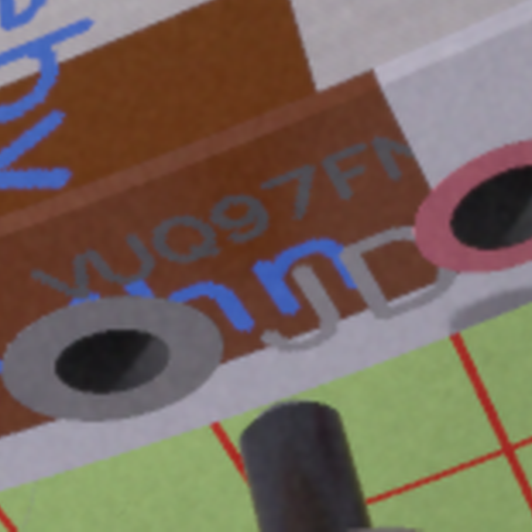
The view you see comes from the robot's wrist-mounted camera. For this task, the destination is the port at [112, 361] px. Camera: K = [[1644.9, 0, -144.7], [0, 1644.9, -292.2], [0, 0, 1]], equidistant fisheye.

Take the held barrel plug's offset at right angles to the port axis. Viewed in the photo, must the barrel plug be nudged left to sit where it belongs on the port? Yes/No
Yes
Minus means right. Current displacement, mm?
-8.6 mm
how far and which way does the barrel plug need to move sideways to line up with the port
8.6 mm left
